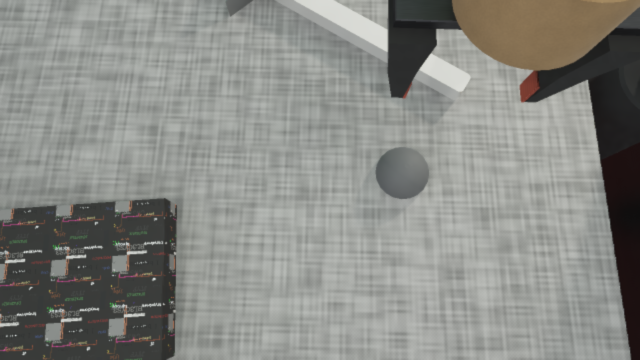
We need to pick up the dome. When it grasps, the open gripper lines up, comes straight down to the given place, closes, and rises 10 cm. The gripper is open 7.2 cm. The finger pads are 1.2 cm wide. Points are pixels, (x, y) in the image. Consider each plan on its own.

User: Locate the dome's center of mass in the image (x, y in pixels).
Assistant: (403, 170)

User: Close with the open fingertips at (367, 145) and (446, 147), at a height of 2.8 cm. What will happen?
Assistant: The fingers miss it, and close on air.

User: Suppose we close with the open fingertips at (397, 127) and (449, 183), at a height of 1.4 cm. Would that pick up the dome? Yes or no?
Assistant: No
